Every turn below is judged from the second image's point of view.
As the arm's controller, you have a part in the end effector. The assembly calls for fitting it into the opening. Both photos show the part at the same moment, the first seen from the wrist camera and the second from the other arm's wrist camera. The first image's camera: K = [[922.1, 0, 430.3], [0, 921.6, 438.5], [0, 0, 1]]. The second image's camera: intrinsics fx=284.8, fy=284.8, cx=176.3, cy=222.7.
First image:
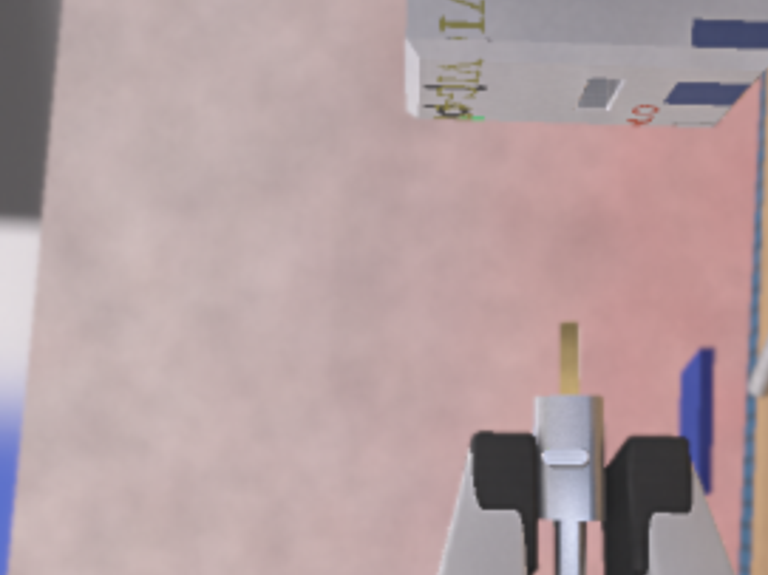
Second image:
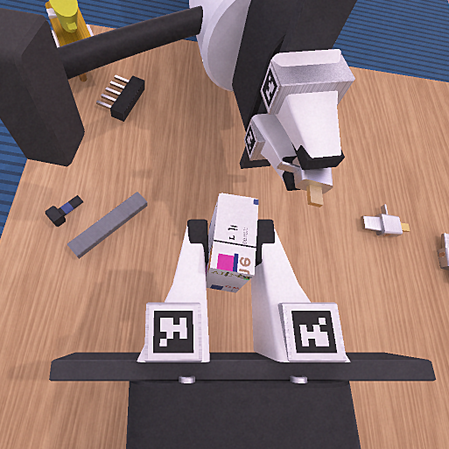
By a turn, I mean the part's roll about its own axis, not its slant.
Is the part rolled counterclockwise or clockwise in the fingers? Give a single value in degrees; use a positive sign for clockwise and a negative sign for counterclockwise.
12
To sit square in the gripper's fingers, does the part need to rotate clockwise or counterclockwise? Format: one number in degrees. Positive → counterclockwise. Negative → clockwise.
12
